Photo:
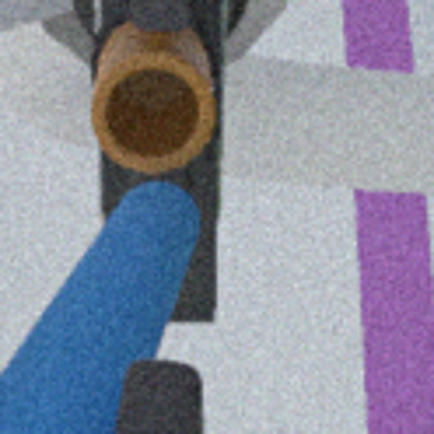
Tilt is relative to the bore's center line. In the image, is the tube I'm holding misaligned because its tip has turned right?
Yes

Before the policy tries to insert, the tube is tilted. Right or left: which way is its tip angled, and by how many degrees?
Right, 6.8 degrees

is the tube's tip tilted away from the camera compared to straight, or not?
yes

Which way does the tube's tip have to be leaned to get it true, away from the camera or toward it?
Toward

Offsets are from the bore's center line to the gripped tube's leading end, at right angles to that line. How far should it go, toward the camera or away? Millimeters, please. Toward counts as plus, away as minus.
+15.2 mm

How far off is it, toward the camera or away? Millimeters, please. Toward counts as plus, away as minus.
-15.2 mm

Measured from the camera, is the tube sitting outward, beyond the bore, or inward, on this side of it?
Outward
